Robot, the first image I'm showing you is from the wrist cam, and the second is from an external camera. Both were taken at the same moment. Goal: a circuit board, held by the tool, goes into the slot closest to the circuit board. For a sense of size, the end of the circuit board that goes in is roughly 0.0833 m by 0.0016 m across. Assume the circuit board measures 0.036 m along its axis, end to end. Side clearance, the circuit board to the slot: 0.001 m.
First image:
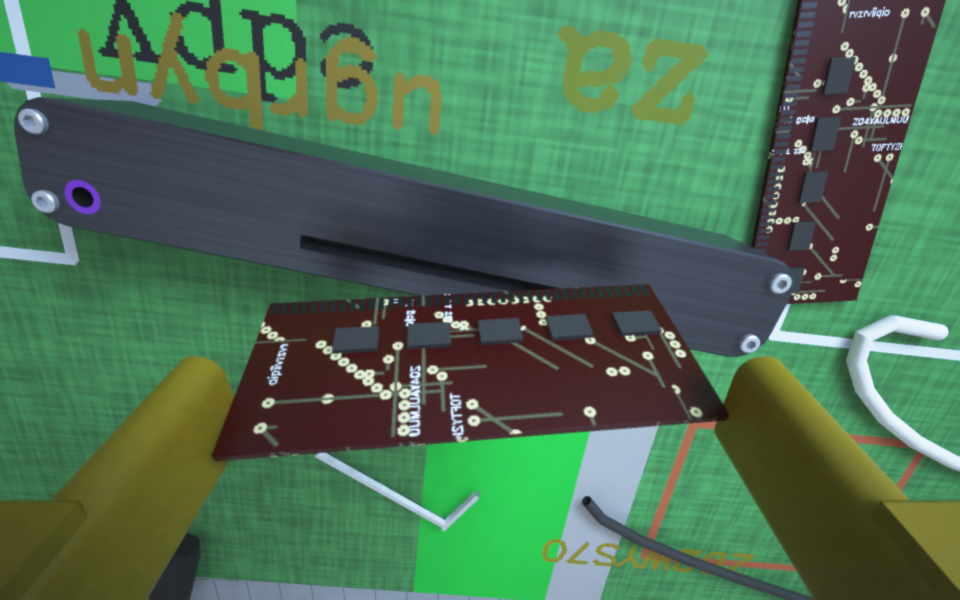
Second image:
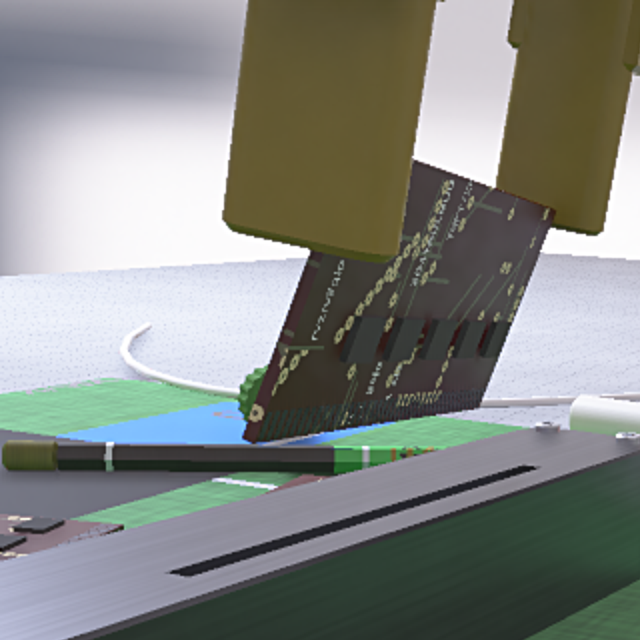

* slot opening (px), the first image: (473, 277)
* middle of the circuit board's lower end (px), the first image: (466, 295)
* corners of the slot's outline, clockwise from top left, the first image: (301, 234), (637, 303), (632, 316), (300, 248)
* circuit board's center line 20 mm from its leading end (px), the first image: (474, 364)
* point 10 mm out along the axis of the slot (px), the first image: (473, 291)
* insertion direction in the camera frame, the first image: [-0.01, -0.38, 0.92]
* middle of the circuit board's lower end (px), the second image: (383, 421)
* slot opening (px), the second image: (388, 510)
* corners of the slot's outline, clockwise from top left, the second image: (166, 572), (523, 465), (541, 467), (190, 577)
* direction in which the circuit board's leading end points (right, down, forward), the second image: [-0.38, 0.91, 0.16]
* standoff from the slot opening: 13.1 mm
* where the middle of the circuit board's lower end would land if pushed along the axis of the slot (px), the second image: (381, 512)
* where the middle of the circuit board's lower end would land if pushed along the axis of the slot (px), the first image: (467, 275)
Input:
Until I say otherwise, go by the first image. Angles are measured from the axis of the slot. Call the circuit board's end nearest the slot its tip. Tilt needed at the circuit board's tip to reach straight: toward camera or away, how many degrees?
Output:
Away, 18°
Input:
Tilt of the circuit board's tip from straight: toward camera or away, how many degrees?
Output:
Toward, 18°
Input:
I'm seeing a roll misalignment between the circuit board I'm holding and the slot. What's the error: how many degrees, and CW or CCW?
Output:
12° CCW
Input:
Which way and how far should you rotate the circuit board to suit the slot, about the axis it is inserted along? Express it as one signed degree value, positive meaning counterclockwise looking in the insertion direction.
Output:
-12°
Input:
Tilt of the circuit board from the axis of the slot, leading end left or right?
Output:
left
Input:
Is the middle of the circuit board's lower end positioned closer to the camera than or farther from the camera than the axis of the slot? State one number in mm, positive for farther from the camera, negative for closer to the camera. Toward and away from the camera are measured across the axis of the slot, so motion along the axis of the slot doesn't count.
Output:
-0.3
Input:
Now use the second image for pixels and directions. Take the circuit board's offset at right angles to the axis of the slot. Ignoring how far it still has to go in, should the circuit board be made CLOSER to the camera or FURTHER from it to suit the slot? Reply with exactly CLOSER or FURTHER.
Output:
FURTHER
